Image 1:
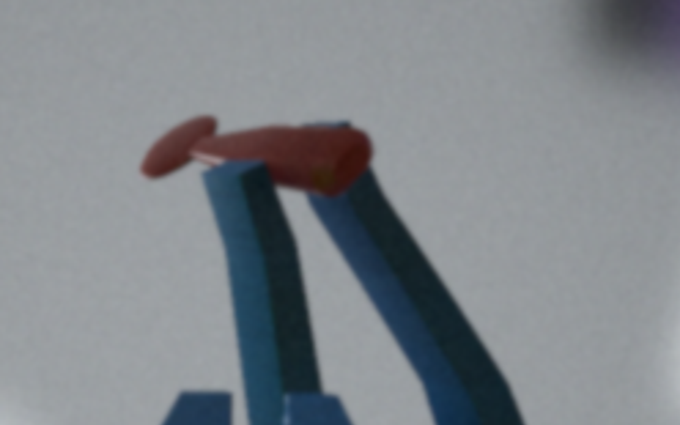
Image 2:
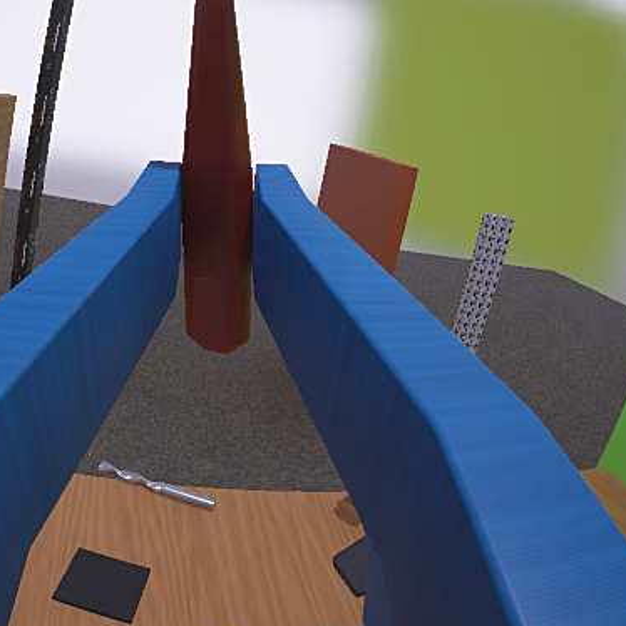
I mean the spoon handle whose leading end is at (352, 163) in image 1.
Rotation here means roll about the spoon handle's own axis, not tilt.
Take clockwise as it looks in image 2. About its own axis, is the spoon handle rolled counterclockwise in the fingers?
No
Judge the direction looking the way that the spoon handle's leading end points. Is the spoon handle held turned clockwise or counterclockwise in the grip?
Clockwise
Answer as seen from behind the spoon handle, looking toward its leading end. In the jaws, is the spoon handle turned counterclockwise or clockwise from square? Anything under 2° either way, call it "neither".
Clockwise
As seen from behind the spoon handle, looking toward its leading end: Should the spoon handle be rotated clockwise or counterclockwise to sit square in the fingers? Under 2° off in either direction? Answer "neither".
Counterclockwise
